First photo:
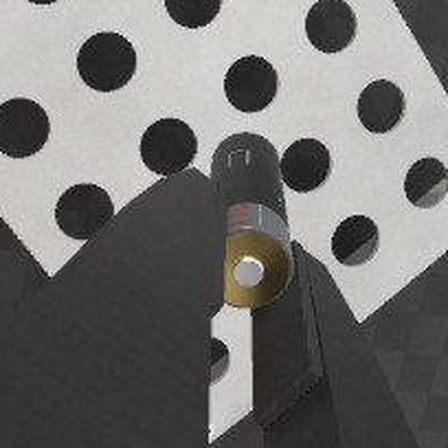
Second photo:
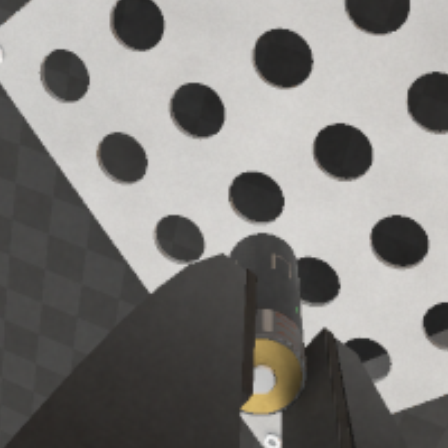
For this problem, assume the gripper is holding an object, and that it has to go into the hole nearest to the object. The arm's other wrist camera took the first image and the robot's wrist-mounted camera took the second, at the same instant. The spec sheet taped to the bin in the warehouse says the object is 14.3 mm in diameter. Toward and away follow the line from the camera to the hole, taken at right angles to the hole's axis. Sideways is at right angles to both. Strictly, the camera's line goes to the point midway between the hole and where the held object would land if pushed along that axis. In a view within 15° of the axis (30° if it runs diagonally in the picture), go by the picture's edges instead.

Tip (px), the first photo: (245, 164)
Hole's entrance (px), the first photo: (169, 147)
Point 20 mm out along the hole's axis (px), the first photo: (187, 158)
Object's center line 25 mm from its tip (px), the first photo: (246, 209)
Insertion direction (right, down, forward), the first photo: [-0.30, -0.23, 0.93]
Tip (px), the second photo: (262, 265)
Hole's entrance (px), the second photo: (342, 152)
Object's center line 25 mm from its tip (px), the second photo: (261, 313)
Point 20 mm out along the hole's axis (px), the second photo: (323, 182)
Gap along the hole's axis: 55.3 mm
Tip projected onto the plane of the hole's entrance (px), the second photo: (328, 166)
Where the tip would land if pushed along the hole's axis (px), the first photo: (182, 131)

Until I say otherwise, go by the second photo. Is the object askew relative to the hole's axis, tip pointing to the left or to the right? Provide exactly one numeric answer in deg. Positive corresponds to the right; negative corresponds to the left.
-17

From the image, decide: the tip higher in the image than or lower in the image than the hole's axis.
Lower

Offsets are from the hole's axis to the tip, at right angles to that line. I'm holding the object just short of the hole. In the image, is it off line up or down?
down

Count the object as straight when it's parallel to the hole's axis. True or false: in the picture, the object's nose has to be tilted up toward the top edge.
True

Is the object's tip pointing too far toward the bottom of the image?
Yes

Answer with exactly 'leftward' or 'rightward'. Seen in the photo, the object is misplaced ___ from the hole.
leftward
